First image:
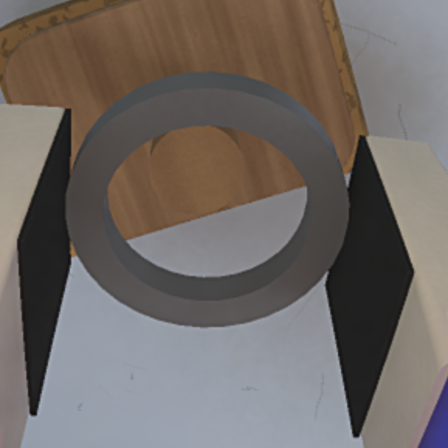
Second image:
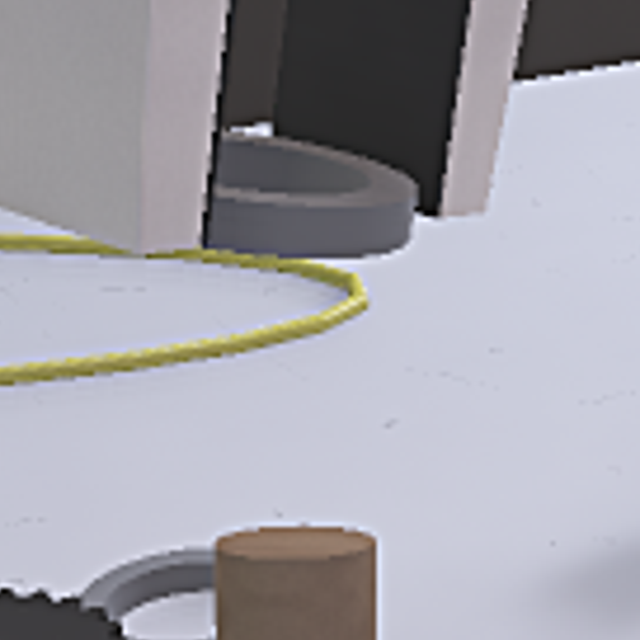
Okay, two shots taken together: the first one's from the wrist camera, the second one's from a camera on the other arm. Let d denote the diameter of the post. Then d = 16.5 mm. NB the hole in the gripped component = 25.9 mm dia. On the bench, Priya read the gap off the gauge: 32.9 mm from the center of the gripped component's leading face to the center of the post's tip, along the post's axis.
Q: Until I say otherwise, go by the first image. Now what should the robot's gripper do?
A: Swing the gripped component's tail end 2.2° right and 11.1° toward the camera, pivoting on its leading end. Shift the gripped component 7.0 mm away from the camera. Then slide it straight on.
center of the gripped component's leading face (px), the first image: x=207, y=197
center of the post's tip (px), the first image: x=196, y=170
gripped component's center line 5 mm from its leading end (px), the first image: x=207, y=218
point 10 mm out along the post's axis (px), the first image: x=197, y=189
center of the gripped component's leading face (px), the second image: x=237, y=215
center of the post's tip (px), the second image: x=295, y=541
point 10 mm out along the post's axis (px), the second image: x=293, y=444
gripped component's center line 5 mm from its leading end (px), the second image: x=243, y=166
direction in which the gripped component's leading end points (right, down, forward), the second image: [-0.15, 0.94, 0.30]
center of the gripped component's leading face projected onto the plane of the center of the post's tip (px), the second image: x=244, y=533
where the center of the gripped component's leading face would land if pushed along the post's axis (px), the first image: x=202, y=130
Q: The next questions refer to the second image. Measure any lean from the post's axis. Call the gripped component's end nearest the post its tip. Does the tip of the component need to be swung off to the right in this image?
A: Yes.
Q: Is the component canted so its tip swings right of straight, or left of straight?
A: Left
